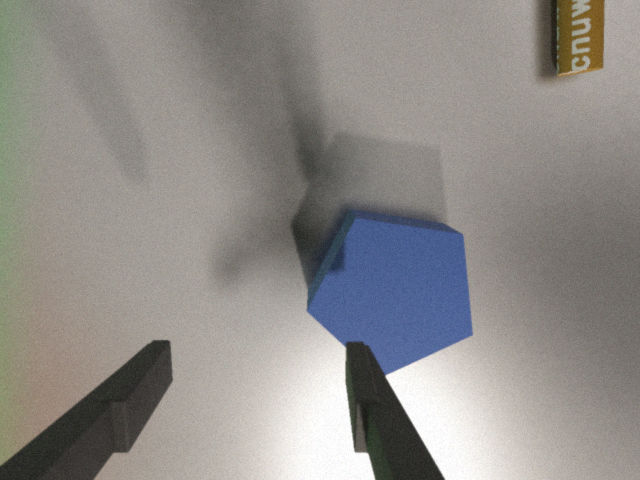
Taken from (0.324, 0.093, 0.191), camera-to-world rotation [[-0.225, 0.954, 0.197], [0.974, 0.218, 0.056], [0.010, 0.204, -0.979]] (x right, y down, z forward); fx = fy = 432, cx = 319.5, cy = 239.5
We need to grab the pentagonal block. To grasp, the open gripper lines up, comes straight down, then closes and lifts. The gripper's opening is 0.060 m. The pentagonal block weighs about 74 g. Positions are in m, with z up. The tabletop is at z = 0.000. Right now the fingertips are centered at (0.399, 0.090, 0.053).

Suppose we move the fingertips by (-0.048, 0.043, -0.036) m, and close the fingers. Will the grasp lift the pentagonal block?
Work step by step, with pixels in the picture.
Open fingertips: (323, 235) and (468, 236)
Their height above the table: 0.016 m
Way in: clear.
The fingers overlap it by 0.010 m from their tips.
Width at the pads: 0.051 m
Once gripped, the pads press on it about 20° from head-on.
Weight: about 74 g
Center of mass: (390, 287), 0.024 m horizontally from the middle of where it's gripped
The pads can hold that.
Answer: Yes.
